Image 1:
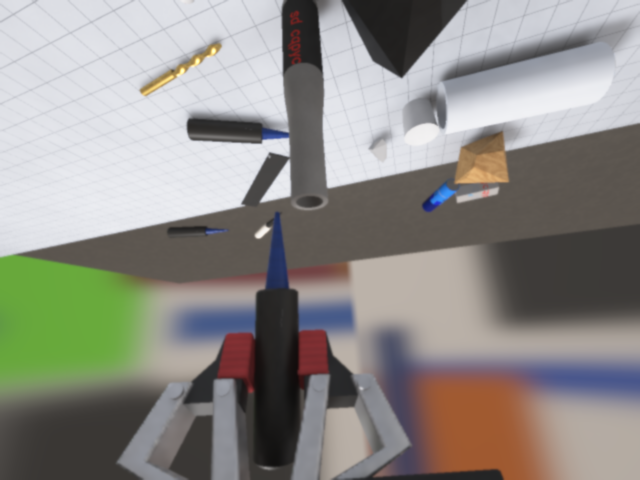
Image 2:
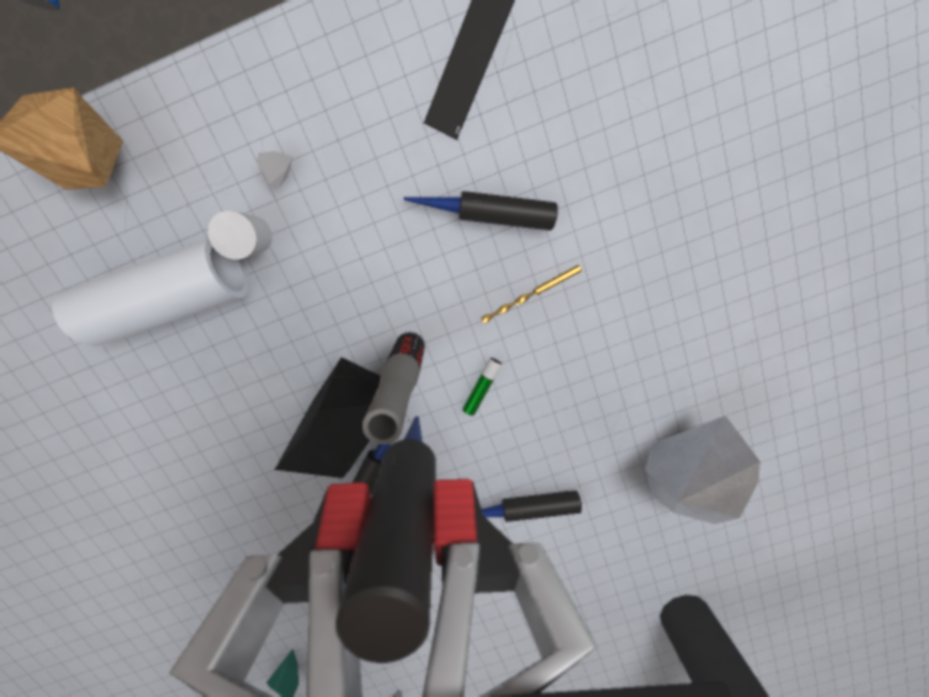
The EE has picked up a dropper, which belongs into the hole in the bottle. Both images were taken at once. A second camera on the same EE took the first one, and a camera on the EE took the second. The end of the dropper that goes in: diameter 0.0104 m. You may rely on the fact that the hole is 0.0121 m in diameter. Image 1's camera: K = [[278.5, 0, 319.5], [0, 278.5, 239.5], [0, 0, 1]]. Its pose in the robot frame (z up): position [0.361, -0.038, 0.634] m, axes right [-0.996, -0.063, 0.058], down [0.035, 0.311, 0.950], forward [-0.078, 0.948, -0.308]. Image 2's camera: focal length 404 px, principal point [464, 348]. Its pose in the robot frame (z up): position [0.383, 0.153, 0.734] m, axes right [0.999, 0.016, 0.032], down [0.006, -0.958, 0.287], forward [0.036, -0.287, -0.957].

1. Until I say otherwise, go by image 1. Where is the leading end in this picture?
[277, 212]
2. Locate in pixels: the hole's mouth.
[309, 202]
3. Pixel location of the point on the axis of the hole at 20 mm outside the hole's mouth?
[311, 245]
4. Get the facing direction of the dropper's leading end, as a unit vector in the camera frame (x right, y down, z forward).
[-0.04, -0.96, 0.27]
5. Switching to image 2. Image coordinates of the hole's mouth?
[382, 427]
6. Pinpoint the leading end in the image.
[416, 418]
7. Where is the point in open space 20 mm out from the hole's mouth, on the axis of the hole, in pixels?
[373, 452]
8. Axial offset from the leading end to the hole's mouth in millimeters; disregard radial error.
2 mm
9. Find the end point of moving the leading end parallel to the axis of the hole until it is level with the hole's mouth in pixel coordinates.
[417, 415]
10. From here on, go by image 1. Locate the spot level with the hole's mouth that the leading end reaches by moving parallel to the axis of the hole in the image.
[277, 208]
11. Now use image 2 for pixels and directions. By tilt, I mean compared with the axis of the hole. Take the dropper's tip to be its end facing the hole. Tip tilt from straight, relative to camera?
3° away from the camera.
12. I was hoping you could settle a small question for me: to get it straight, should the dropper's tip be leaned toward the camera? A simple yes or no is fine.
Yes
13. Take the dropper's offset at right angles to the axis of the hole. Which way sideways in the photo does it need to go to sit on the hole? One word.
left
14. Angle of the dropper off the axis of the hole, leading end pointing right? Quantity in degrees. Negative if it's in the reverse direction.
0
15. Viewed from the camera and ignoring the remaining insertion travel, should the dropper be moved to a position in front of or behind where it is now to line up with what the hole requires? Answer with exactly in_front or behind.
behind
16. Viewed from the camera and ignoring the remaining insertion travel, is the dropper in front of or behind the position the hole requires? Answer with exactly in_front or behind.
in_front
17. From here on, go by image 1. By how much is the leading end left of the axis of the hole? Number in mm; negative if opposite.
15
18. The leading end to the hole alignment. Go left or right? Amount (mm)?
Right, 15 mm
